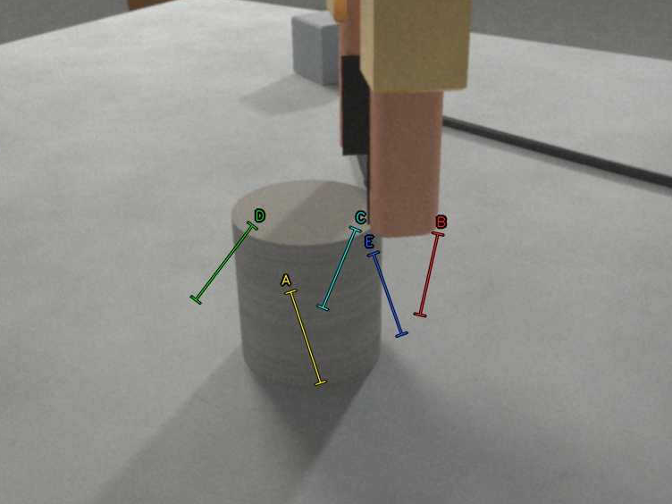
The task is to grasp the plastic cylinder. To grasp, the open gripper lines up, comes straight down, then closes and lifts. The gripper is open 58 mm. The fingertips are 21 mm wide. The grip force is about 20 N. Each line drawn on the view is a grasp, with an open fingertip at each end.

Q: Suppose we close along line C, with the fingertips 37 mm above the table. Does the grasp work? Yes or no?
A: Yes
